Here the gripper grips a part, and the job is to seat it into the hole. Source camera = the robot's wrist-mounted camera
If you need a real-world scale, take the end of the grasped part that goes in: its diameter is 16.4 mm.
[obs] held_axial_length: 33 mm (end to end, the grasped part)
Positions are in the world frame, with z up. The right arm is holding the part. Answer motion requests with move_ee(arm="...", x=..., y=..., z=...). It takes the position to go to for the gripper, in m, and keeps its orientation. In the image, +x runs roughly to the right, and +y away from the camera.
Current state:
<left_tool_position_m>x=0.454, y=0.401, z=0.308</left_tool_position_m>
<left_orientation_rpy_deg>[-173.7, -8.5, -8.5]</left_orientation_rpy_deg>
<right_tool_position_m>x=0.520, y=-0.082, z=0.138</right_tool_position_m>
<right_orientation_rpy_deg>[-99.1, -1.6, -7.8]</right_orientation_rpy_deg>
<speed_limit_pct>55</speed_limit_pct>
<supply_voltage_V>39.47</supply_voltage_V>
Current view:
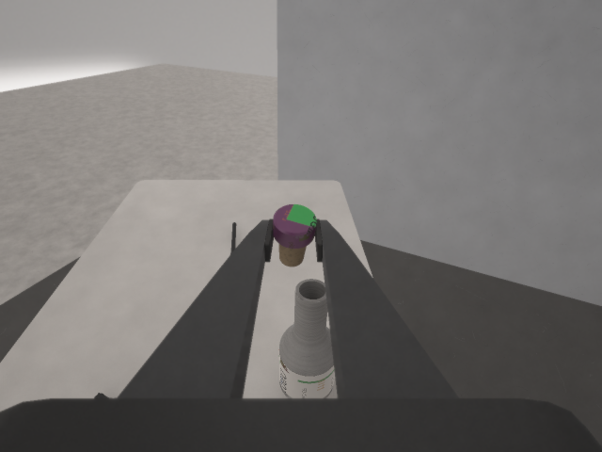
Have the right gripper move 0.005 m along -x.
move_ee(arm="right", x=0.515, y=-0.082, z=0.138)

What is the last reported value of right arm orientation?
[-99.1, -1.6, -7.8]
